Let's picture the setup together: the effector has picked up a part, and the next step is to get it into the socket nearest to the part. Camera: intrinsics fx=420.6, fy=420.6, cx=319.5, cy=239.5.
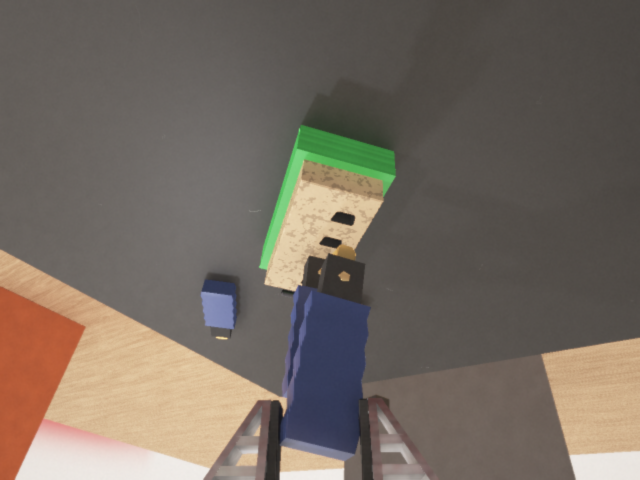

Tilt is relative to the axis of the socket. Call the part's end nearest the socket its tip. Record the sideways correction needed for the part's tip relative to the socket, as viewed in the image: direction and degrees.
Left, 5°

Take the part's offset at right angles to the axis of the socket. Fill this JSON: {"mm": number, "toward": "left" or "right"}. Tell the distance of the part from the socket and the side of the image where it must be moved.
{"mm": 1.1, "toward": "left"}

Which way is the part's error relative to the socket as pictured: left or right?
Right

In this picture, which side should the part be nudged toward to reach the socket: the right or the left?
It should be nudged toward the left.

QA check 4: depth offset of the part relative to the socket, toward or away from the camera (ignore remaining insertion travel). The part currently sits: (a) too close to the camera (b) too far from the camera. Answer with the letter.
a

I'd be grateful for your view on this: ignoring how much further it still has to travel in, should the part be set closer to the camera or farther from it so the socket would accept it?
farther

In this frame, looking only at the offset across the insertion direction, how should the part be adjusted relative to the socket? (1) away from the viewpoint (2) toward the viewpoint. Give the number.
1
